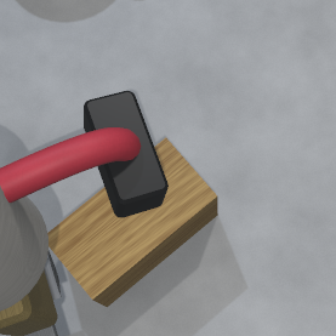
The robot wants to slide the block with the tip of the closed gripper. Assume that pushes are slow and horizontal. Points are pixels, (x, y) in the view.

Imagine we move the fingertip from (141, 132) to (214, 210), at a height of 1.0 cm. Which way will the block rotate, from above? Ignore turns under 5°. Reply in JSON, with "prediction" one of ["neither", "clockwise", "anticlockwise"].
{"prediction": "clockwise"}
